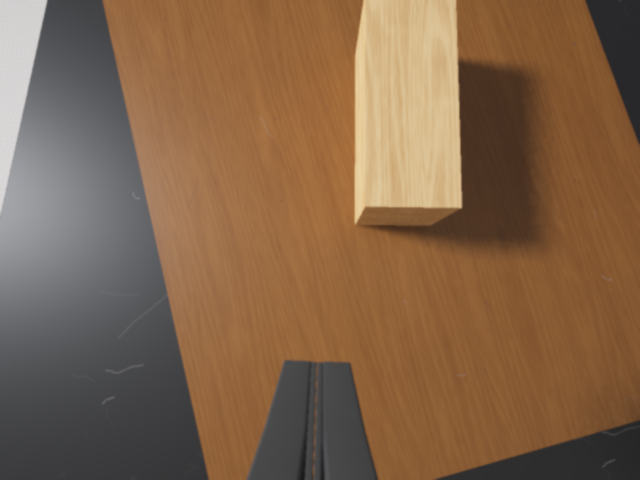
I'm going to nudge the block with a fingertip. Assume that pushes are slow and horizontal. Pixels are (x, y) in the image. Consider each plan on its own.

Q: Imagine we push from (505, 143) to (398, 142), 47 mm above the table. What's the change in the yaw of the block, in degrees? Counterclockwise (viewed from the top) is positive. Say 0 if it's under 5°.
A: -30

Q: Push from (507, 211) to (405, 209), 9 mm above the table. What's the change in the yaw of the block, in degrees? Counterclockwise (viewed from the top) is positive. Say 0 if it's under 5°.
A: -19

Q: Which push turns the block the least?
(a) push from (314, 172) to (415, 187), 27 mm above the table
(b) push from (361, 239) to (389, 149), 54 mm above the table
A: (b)
